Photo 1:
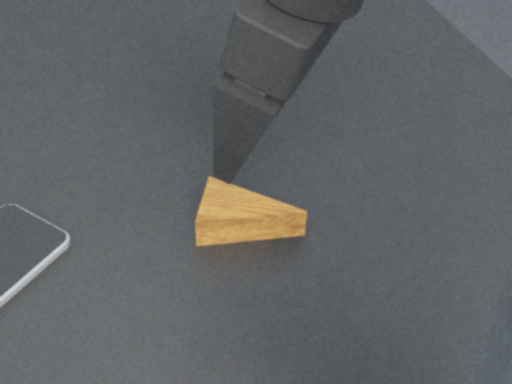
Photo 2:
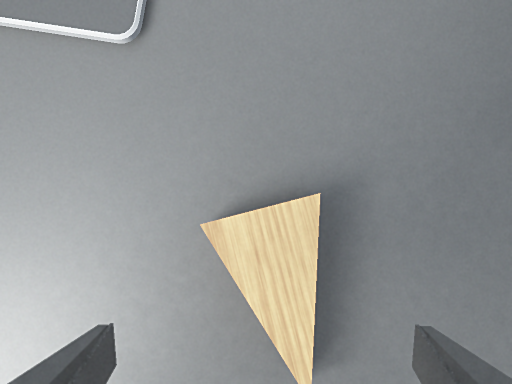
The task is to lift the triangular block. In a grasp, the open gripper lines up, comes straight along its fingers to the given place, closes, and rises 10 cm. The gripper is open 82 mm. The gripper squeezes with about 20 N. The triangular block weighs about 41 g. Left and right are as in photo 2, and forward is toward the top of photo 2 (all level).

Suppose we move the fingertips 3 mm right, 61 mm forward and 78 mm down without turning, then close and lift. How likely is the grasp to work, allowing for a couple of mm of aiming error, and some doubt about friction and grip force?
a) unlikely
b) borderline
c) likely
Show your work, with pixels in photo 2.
Open fingertips: [182, 160] and [358, 160]
Their height above the table: 20 mm
Way in: clear.
Between the pads: nothing. They close 7 mm to the side of it.
Answer: a
